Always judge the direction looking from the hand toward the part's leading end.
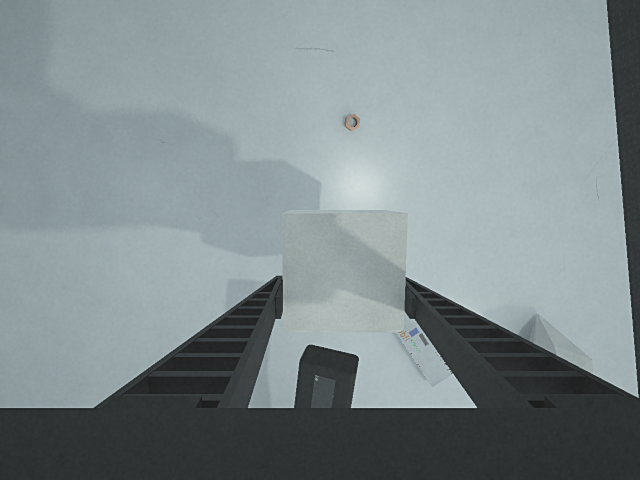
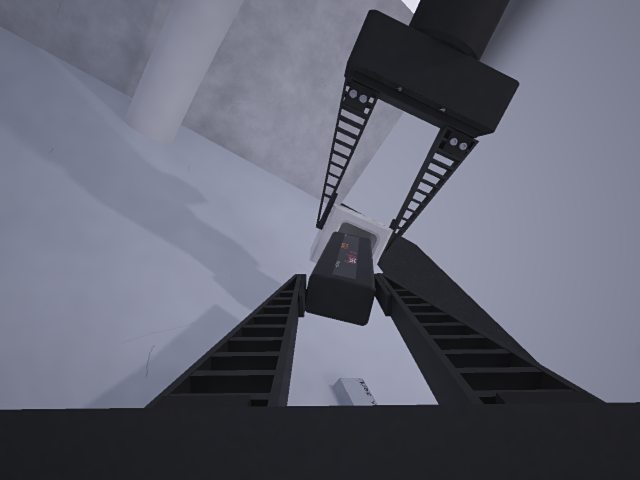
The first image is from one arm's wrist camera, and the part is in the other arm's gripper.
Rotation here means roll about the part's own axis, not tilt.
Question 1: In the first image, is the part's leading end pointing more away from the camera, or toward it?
Toward
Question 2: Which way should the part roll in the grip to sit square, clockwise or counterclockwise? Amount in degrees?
11 degrees counterclockwise
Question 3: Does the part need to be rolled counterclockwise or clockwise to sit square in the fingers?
Counterclockwise
